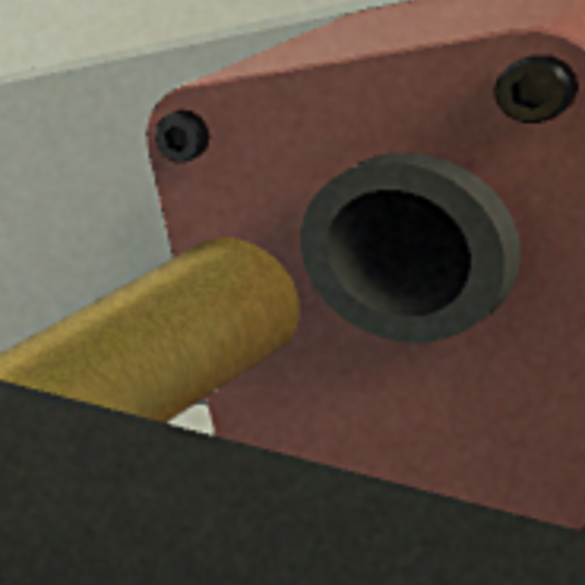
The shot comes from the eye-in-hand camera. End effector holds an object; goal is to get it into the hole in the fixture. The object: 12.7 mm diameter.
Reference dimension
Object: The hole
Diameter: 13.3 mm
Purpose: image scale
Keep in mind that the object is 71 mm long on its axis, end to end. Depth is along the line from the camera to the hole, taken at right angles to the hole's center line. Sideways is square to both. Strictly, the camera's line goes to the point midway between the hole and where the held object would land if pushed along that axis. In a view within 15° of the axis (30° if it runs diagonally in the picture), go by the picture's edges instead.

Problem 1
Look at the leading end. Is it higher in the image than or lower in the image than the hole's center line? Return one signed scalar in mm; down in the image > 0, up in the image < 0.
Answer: -4.3
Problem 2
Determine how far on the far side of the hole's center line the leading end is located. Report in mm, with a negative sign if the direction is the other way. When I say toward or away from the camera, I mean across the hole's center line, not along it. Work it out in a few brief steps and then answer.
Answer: Leading end at (243, 293), hole at (395, 253)
Gap along the axis ≈ 12.7 mm
Pushed straight in, it lands at (313, 252)
Its miss has a component of 63.3 px away from the camera
Scale that way ≈ 9.22 px/mm
Offset = 63.3 / 9.22 = 6.9 mm
Answer: 6.9
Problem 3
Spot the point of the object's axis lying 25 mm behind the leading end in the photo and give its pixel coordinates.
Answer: (85, 387)
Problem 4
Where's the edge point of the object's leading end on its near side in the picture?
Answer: (280, 270)
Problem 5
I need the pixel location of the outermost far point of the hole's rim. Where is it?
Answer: (342, 284)
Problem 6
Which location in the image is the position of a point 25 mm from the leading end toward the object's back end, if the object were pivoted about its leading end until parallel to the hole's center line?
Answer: (82, 387)
